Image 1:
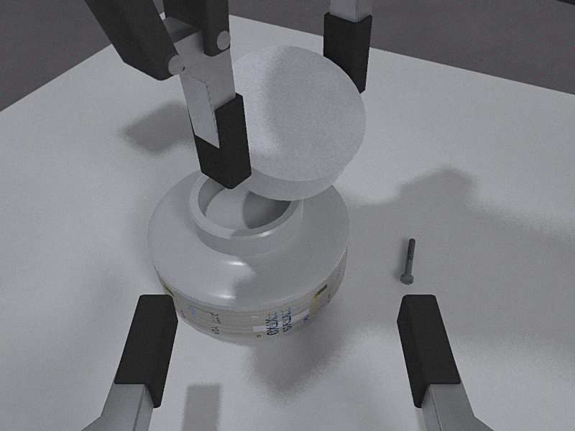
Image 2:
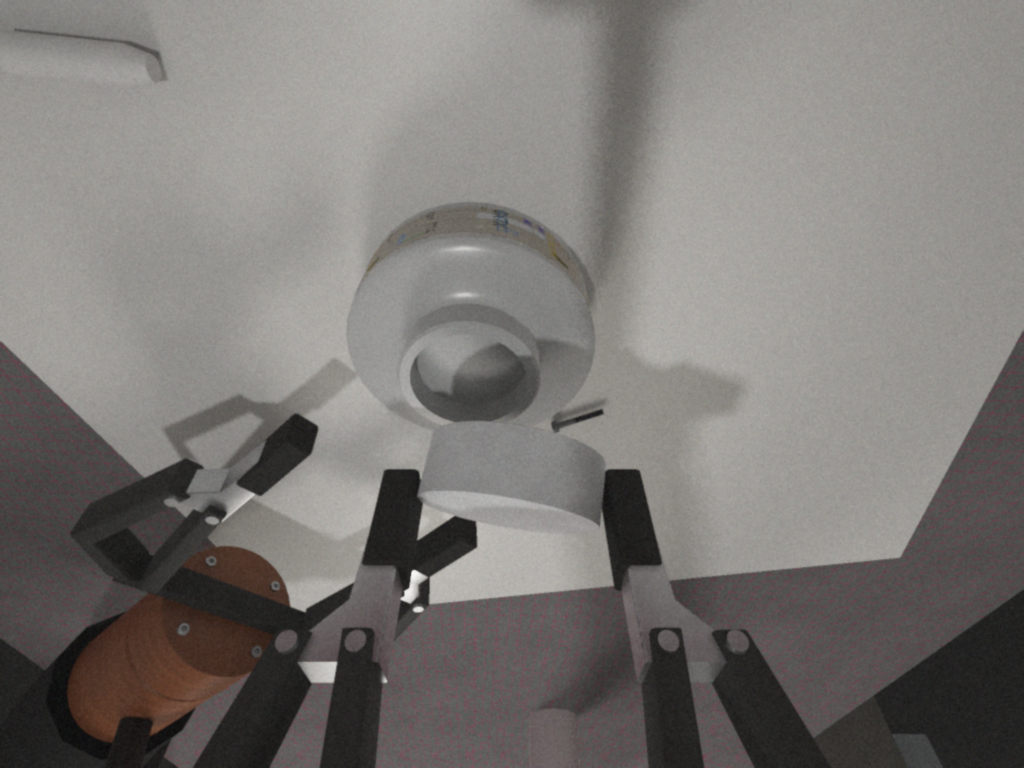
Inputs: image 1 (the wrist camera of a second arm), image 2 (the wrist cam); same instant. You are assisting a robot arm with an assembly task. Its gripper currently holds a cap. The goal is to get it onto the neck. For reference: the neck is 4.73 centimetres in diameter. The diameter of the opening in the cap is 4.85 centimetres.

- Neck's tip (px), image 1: [245, 194]
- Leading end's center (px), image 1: [282, 135]
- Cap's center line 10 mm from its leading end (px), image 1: [287, 122]
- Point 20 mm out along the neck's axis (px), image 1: [240, 156]
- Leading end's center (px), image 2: [518, 452]
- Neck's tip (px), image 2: [468, 382]
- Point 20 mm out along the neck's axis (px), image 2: [464, 425]
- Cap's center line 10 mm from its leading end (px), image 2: [512, 484]
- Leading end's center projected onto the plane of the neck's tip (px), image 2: [517, 399]
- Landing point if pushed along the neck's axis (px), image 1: [285, 181]
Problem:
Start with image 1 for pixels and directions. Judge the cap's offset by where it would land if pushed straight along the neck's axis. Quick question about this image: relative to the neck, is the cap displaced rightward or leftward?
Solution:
It's displaced rightward.
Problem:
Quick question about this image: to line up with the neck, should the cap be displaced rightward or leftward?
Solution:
It should be displaced leftward.
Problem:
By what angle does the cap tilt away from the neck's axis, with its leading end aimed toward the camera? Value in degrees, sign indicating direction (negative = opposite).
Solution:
-26
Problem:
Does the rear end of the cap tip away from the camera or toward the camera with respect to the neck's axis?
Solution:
Toward
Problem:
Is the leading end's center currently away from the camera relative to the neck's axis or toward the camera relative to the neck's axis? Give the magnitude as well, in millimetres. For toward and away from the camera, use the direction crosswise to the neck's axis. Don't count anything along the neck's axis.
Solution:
Away, 6 mm
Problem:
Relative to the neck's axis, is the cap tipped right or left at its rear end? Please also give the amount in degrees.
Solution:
Right, 10°
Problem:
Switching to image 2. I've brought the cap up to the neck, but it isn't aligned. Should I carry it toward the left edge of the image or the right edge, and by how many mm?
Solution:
The left edge, 16 mm
